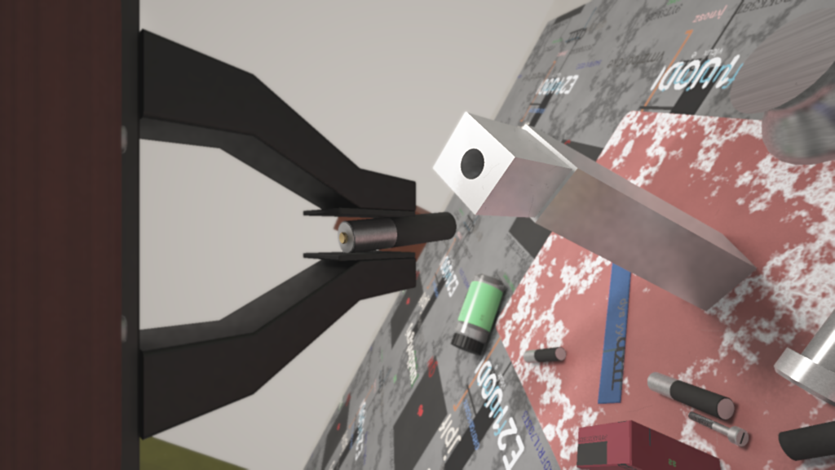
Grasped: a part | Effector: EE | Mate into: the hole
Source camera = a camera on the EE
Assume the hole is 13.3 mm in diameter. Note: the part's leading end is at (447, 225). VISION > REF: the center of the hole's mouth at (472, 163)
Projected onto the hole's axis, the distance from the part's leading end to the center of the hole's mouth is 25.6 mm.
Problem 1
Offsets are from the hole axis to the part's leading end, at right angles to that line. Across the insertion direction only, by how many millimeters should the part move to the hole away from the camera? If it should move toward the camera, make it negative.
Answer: +13 mm
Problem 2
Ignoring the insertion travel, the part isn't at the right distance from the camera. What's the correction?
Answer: Move it farther from the camera.
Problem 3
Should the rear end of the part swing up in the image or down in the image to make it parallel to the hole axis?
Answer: Up
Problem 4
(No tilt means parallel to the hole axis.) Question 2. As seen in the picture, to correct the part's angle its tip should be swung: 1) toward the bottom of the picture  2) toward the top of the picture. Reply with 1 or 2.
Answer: 1
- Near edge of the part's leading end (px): (456, 227)
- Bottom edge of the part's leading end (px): (447, 238)
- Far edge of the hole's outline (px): (460, 163)
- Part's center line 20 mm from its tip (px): (405, 230)
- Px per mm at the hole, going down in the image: 2.4
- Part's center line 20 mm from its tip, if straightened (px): (407, 224)
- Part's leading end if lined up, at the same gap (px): (430, 156)
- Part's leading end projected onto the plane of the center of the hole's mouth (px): (489, 226)
